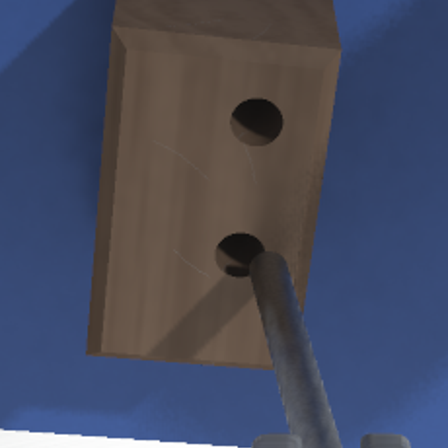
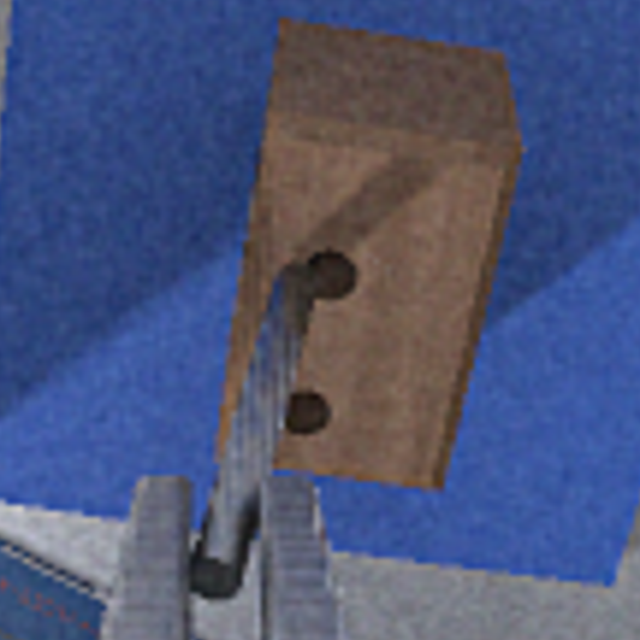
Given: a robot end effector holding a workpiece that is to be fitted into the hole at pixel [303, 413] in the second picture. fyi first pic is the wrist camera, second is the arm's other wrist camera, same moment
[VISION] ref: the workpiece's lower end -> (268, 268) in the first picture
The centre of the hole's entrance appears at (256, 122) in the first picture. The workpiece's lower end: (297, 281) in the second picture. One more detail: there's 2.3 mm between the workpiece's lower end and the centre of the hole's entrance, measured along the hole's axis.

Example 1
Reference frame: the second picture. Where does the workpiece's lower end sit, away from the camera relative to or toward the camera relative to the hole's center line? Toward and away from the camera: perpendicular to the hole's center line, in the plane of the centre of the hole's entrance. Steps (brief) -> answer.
The second picture: tip at (297, 281), hole at (303, 413)
The first picture: tip at (268, 268), hole at (256, 122)
Let g be the gap along the axis, d the offset away from the second picture's camera, and s the offset to the right in the second picture
s ≈ -1.3 mm
In the second picture it looks -13.2 mm out along the axis: 0.55 g + 0.84 d + 0.01 s = -13.2
In the first picture it looks 16.8 mm out along the axis: 0.41 g - 0.91 d - 0.04 s = 16.8
Solving: g = 2.4 mm, d = -17.3 mm
So: Toward
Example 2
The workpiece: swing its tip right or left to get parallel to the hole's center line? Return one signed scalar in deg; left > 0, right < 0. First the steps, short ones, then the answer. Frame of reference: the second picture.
Tip at (297, 281)
30 mm back along its center line: (251, 448)
If it were straight, that would be at (287, 449)
The difference has a component of 36.8 px left
At about 11.61 px/mm, that's 36.8 / 11.61 = 3.2 mm
Its back end leans asin(3.2 / 30) = 6° that way, so its tip points right
So: 6
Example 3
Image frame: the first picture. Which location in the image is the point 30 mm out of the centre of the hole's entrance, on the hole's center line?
(263, 251)
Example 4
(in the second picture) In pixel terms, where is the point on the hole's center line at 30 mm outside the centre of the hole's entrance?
(295, 589)
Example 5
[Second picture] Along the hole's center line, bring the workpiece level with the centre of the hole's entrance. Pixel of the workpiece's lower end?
(298, 270)
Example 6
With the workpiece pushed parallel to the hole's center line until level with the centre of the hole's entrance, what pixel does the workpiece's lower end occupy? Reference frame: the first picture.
(267, 259)
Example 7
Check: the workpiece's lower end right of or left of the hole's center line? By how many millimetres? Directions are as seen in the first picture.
Right, 0.4 mm
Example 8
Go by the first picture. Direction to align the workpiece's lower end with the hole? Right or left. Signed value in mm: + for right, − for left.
-0.4
